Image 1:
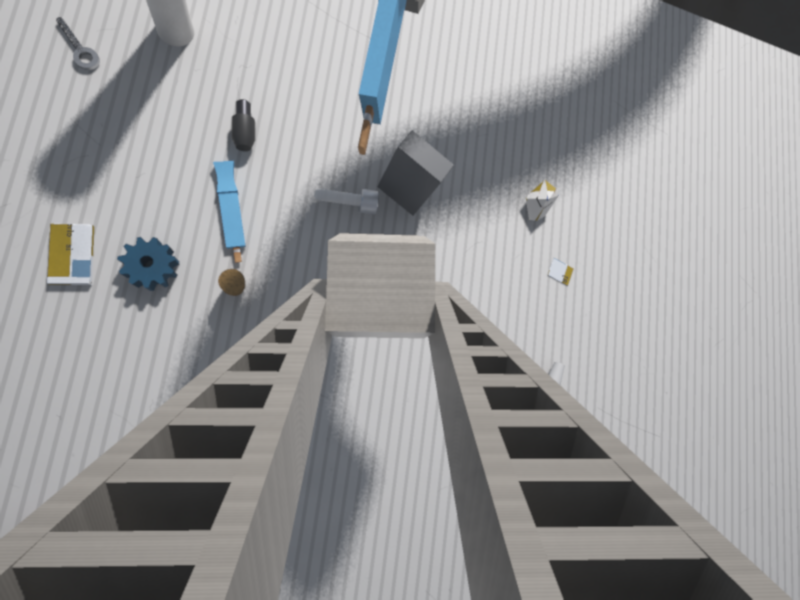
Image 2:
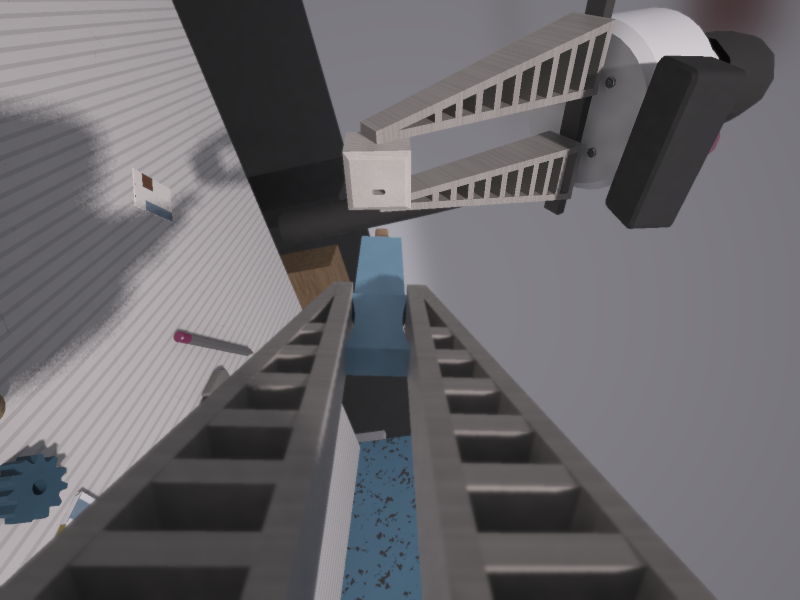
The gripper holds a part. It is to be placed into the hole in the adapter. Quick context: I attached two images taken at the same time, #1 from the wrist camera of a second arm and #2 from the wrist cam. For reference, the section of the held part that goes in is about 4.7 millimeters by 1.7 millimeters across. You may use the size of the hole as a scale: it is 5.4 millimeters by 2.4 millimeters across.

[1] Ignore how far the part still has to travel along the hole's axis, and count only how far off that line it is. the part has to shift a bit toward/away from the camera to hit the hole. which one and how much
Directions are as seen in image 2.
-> toward, 2.3 mm
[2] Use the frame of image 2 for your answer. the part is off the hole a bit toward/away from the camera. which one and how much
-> away, 2.3 mm
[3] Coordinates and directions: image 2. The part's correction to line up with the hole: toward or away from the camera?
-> Toward
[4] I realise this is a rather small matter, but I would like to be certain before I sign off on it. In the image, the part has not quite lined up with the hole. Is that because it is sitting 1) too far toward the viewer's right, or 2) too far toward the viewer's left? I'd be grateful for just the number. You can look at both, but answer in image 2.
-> 1
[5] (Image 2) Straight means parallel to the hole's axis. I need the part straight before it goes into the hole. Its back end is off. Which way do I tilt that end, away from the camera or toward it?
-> Away from the camera.
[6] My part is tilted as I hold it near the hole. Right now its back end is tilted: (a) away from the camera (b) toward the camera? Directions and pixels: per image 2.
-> b
